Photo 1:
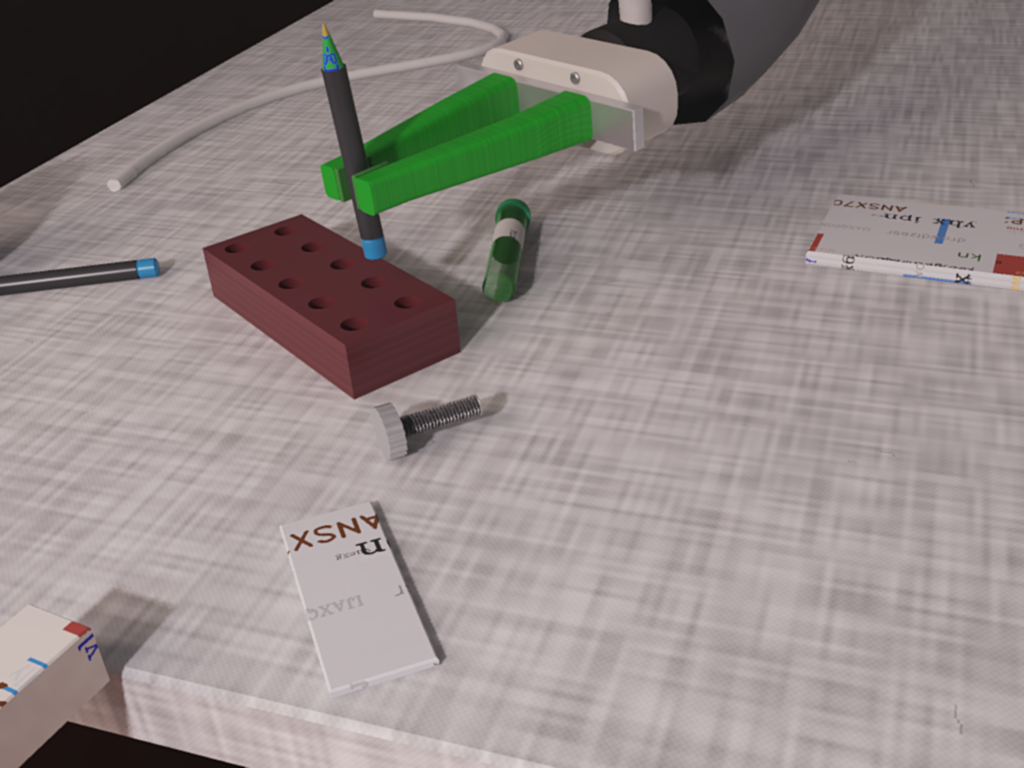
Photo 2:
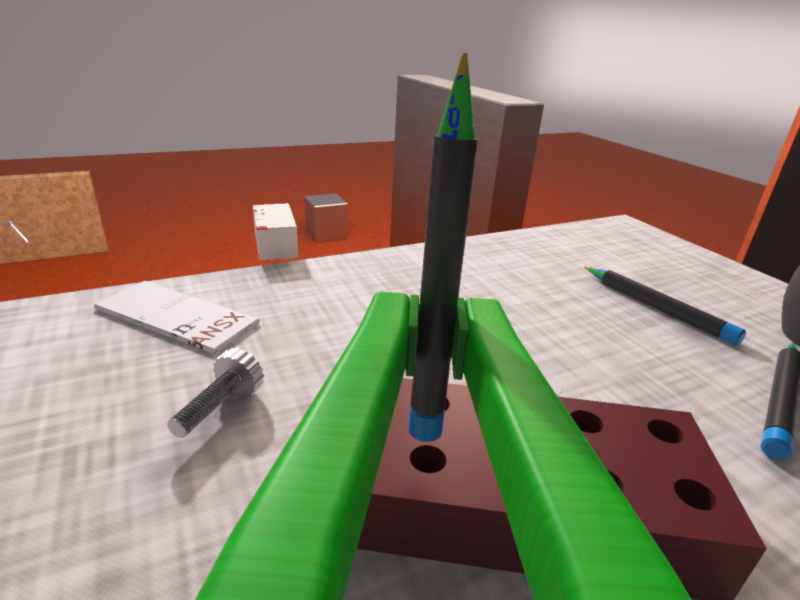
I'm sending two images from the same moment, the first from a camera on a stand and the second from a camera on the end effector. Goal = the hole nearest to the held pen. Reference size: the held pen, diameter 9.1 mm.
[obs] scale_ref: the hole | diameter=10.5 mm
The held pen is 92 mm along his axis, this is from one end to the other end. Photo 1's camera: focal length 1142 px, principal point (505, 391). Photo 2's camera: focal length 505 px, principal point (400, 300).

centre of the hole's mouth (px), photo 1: (373, 282)
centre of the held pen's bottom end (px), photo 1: (376, 255)
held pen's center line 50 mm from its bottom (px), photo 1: (349, 137)
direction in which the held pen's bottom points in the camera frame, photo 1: [0.14, 0.81, 0.57]
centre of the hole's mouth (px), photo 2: (428, 458)
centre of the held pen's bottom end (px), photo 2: (424, 433)
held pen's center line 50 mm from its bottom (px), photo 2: (443, 258)
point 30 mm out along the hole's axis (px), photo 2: (437, 374)
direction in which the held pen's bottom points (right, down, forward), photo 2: [-0.06, 0.91, 0.41]
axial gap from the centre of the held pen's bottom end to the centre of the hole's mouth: 12 mm
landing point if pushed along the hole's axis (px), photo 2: (421, 463)
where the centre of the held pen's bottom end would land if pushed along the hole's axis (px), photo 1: (380, 281)
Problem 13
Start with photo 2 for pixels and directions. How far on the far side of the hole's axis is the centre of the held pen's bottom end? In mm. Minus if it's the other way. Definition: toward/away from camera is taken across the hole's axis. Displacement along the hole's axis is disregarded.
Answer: -2
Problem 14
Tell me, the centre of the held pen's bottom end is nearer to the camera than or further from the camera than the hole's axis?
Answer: nearer
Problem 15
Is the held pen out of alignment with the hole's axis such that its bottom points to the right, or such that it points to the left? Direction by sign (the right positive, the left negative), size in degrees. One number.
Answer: 0
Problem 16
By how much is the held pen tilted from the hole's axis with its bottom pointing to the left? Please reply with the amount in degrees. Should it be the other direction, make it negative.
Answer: 0
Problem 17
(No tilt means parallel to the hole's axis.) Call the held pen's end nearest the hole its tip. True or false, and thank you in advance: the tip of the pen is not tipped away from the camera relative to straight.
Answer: True
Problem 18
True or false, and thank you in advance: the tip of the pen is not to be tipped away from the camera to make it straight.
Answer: False
